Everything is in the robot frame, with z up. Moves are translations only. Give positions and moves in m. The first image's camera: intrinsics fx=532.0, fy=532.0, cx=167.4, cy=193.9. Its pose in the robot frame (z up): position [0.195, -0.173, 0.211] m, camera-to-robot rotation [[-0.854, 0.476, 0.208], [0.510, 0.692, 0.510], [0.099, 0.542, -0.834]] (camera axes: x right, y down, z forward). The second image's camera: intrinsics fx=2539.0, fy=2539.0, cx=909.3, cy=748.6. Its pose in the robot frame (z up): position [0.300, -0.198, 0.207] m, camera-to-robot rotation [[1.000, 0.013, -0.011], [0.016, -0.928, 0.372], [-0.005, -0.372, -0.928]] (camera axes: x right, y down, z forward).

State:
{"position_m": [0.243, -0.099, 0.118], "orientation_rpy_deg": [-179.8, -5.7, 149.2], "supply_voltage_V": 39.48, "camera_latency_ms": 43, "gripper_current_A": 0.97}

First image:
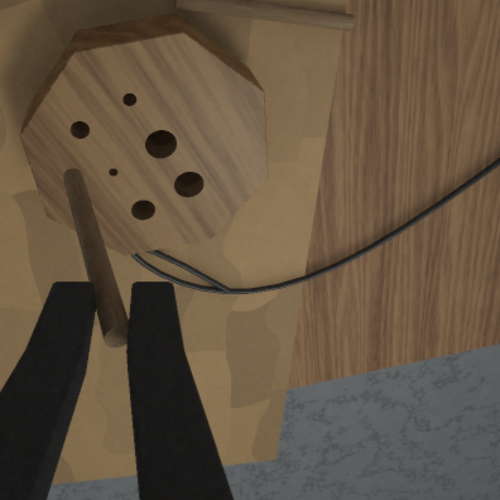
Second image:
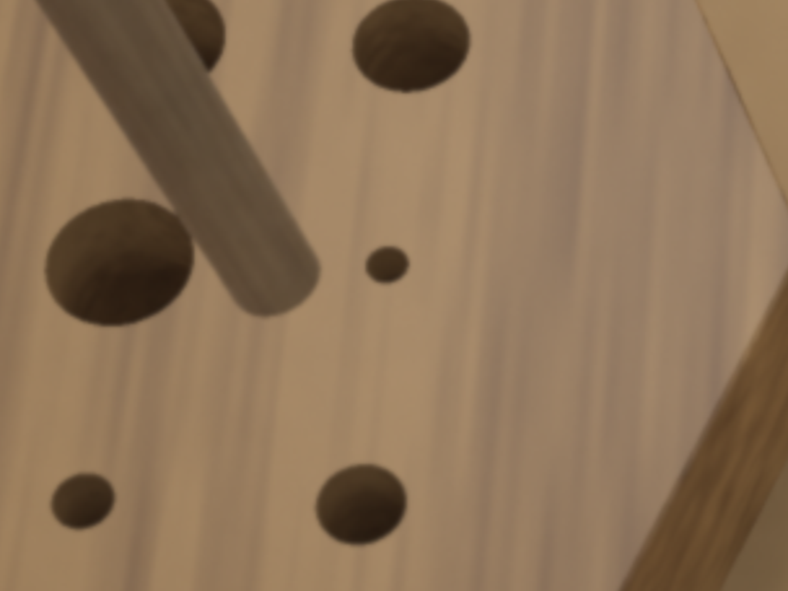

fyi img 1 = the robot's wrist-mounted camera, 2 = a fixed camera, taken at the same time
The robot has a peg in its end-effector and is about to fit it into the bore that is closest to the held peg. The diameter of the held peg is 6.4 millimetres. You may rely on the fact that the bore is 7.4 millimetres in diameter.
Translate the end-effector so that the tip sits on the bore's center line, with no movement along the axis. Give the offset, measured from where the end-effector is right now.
[-0.001, 0.000, 0.000]
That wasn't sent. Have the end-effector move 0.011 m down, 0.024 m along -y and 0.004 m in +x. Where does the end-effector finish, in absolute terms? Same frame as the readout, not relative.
[0.247, -0.123, 0.107]
